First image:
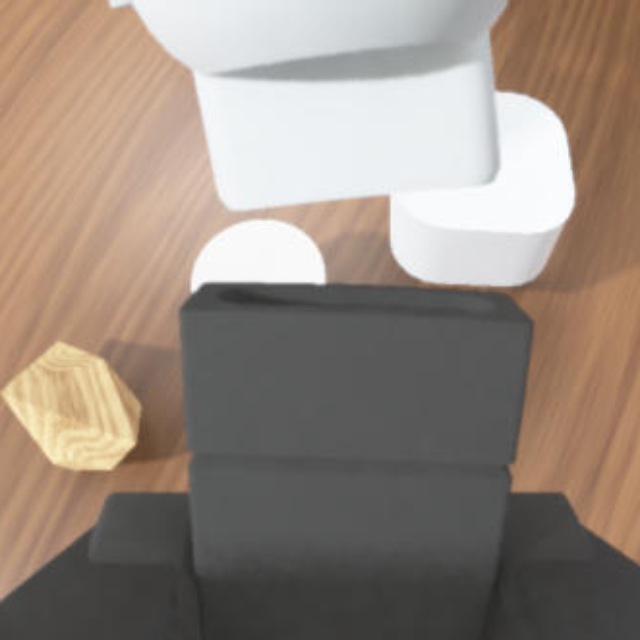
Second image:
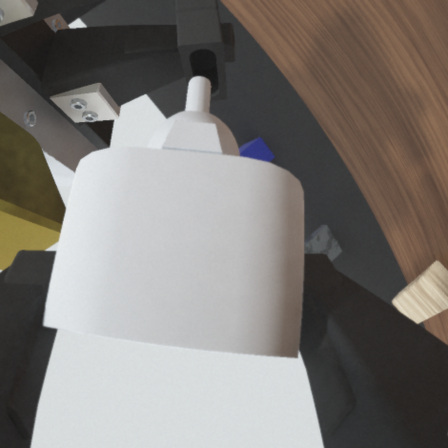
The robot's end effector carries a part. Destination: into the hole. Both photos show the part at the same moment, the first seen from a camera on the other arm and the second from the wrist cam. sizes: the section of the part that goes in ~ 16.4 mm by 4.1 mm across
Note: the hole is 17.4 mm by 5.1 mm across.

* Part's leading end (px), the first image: [359, 190]
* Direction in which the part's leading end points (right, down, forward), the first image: [0.16, 0.82, 0.54]

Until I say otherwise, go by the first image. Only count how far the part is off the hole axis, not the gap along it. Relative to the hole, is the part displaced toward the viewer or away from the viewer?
Toward the viewer

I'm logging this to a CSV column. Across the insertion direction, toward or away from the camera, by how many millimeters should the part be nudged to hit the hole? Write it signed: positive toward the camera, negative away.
-1.7
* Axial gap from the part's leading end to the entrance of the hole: 6.8 mm
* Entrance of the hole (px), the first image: [356, 297]

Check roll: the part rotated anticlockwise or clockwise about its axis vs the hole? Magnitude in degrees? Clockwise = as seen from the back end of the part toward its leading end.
Clockwise, 7 degrees

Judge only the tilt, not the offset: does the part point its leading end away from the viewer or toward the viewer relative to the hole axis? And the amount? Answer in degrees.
Away, 7 degrees

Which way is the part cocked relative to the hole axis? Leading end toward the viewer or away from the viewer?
Away
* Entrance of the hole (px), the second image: [205, 75]
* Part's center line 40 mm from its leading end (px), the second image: [175, 311]
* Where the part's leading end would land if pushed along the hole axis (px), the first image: [355, 304]

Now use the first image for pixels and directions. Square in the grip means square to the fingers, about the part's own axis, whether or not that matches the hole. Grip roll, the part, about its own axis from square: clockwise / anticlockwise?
Anticlockwise
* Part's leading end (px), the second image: [199, 103]
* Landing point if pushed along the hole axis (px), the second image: [197, 75]
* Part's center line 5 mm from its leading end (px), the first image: [346, 105]

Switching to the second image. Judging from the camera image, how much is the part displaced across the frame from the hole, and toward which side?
1.7 mm toward the left

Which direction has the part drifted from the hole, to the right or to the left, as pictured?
It has drifted to the left.

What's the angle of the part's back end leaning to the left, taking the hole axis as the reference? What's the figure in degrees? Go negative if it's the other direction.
7
